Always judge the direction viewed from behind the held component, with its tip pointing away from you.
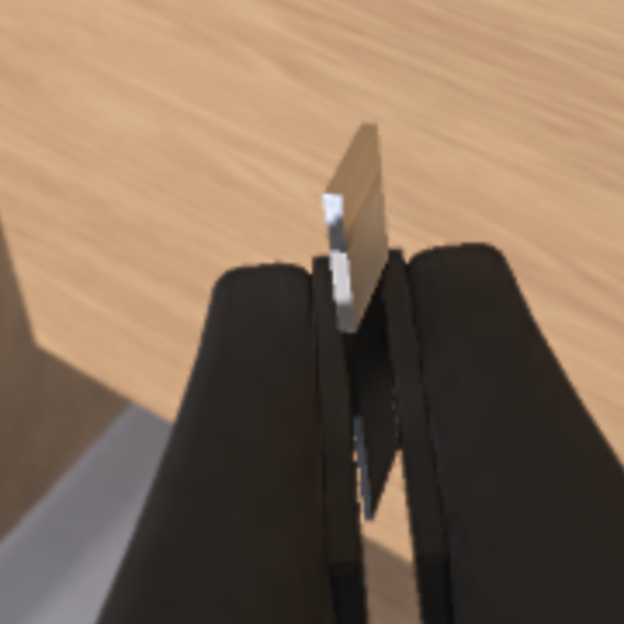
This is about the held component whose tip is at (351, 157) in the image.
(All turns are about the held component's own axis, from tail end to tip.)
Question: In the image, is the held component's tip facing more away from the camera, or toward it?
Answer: Toward

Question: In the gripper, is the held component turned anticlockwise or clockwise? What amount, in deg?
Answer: Anticlockwise, 19°

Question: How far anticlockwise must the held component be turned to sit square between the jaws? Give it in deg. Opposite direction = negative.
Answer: -19
